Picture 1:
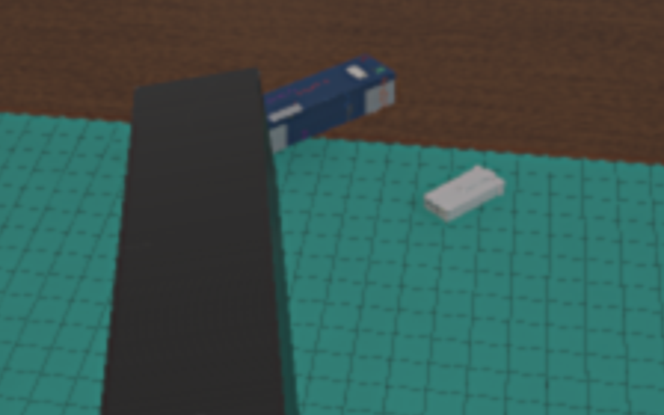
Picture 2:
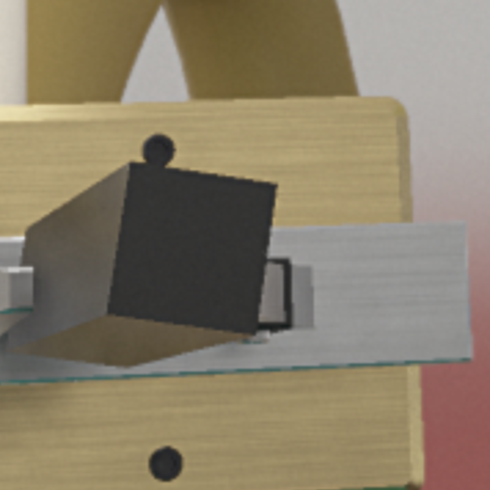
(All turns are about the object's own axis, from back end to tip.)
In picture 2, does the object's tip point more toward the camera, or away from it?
toward
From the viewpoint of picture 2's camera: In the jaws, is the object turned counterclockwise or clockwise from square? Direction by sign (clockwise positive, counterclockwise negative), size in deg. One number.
+10
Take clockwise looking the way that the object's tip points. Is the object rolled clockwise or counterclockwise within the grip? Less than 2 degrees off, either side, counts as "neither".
counterclockwise
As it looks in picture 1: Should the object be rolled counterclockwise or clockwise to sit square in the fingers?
clockwise
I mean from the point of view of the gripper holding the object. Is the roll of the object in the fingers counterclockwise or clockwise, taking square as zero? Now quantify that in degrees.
counterclockwise, 10 degrees
